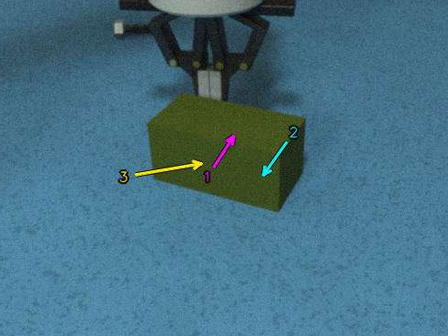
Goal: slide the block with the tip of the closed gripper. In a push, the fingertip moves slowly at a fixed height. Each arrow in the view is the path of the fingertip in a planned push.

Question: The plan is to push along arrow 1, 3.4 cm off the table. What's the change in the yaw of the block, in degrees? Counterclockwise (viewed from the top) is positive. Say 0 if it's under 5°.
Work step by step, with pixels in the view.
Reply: The push goes from [214, 166] to [233, 136].
In the view, it goes mostly up.
The center of mass is at [227, 149]. Projected to the push's height, it's at [226, 128].
The push's line passes right of the center of mass.
Pushing up, right of the center of mass, turns it counterclockwise.
Answer: 18
